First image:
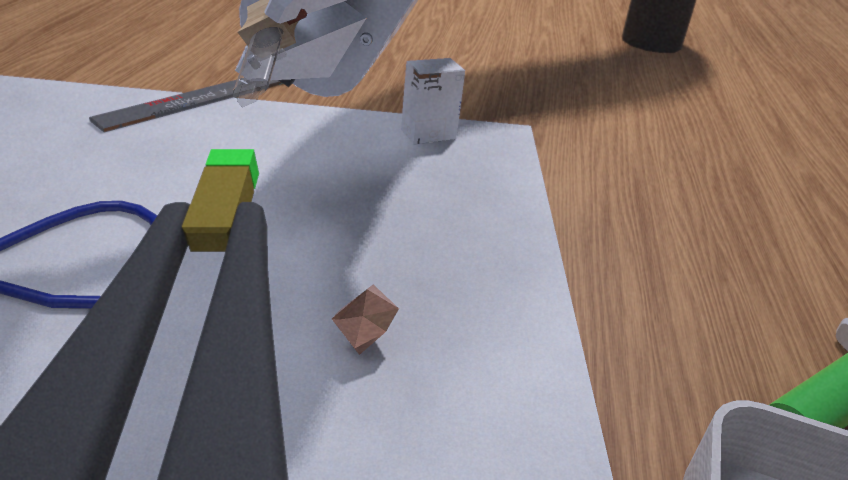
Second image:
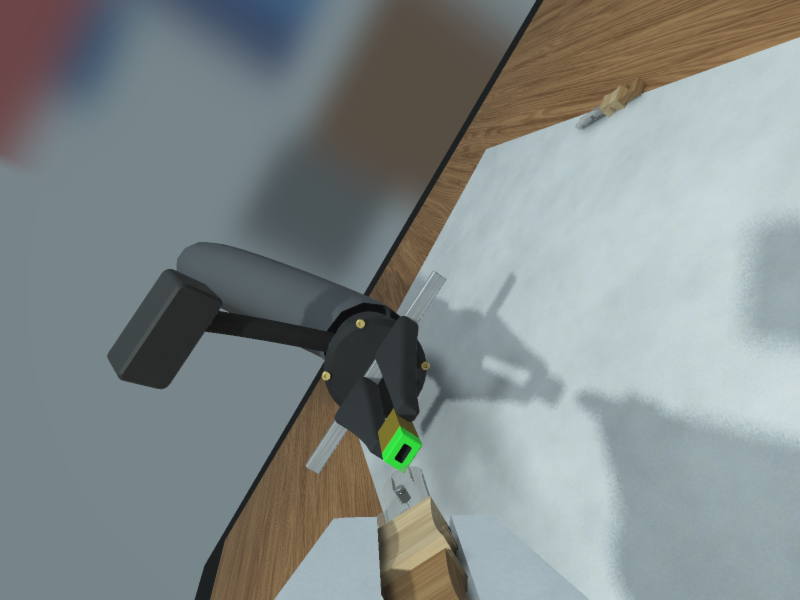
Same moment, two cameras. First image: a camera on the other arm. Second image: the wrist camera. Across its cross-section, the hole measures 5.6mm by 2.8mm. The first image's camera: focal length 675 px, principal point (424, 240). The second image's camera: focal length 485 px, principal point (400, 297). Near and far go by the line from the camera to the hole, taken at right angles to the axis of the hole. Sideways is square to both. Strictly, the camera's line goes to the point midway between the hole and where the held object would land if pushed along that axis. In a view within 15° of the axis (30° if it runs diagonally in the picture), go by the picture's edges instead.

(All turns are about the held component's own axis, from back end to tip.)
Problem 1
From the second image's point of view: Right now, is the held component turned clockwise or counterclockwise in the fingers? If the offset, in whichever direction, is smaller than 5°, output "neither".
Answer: counterclockwise

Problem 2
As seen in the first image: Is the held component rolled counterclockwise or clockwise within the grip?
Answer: clockwise

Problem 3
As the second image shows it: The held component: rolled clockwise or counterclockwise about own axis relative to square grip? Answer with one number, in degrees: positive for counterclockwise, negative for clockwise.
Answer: 32
